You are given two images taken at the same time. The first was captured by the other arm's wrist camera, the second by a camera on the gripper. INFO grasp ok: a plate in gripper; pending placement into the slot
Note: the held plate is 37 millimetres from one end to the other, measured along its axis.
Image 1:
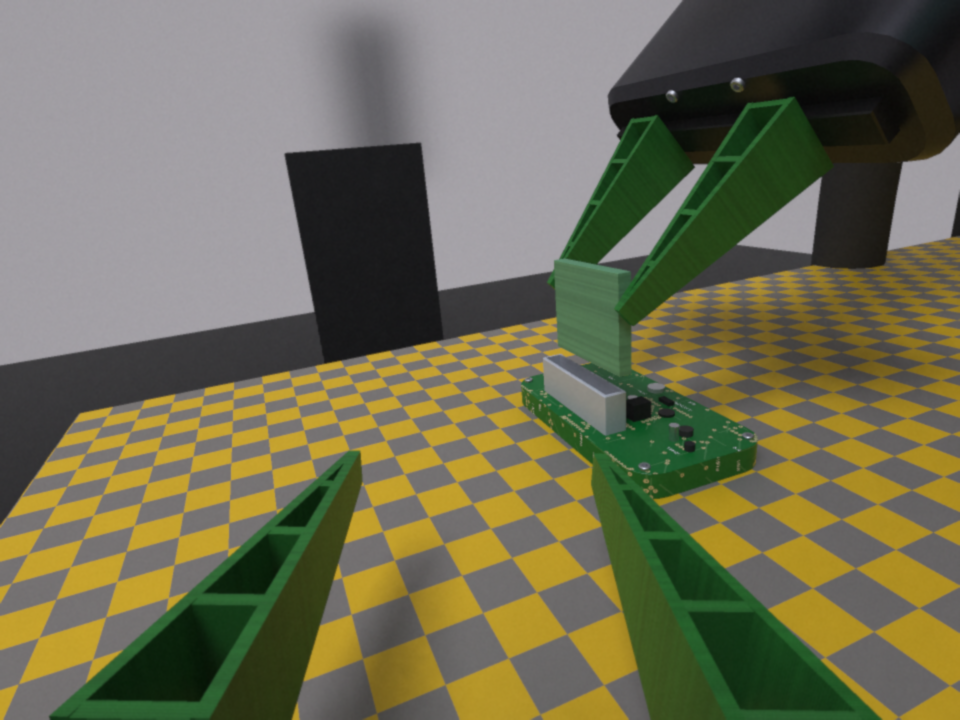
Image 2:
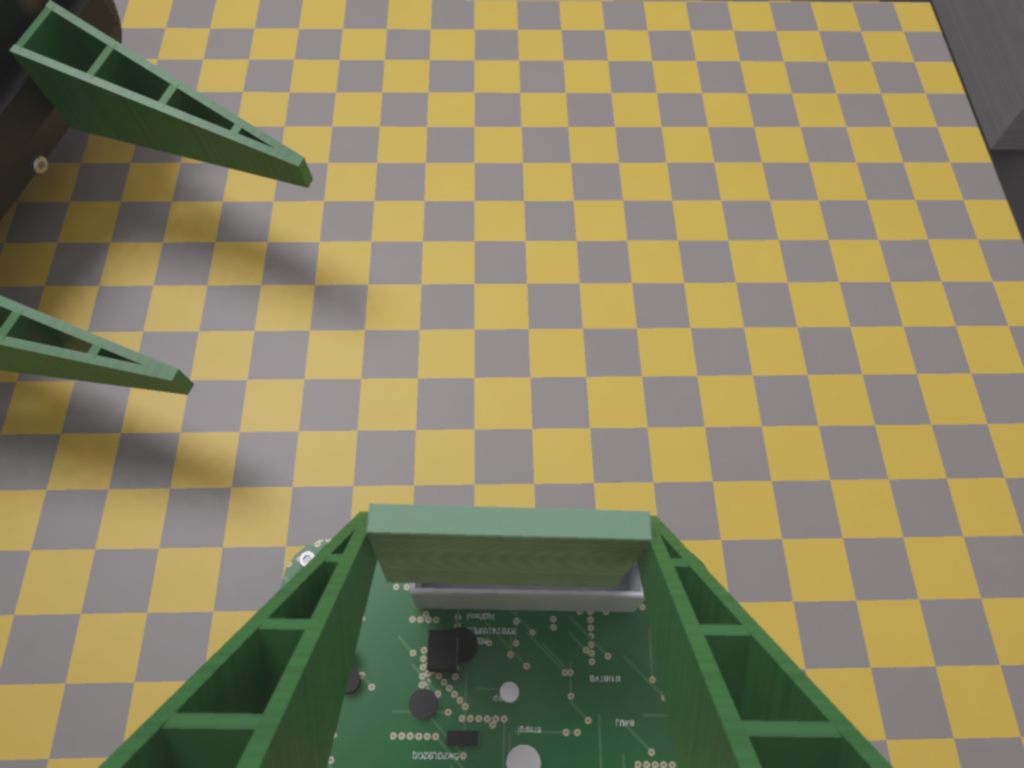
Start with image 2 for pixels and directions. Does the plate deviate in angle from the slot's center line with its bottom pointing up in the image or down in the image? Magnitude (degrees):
1° up

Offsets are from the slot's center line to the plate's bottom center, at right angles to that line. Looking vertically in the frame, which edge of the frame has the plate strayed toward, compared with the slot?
The bottom edge

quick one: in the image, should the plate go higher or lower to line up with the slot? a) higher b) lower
a

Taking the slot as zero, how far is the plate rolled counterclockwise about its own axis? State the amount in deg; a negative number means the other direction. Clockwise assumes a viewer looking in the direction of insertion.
0

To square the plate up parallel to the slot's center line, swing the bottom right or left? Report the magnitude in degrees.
2° right

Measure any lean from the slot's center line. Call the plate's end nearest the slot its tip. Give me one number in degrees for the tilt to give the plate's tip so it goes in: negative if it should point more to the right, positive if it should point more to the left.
-2°

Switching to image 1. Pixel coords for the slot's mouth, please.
(580,372)

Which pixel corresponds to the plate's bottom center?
(591,359)

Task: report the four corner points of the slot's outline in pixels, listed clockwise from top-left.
(545,357), (559,354), (622,390), (605,394)

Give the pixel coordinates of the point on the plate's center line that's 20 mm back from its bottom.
(589,309)

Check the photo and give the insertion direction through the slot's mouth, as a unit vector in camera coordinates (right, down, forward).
[0.09, 0.94, 0.33]

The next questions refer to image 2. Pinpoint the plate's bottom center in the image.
(501,572)

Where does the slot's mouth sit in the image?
(528,573)

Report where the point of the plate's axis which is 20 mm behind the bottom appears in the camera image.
(505,548)

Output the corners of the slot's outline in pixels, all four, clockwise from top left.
(416,555), (639,559), (641,591), (414,587)

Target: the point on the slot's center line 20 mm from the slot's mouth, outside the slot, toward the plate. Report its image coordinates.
(532,549)

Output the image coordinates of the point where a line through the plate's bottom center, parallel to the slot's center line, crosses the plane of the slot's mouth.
(501,580)

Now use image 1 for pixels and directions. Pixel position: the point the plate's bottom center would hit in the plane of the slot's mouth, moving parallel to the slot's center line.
(591,376)

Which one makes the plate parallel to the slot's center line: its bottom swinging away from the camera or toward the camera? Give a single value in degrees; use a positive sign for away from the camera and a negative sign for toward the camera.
2
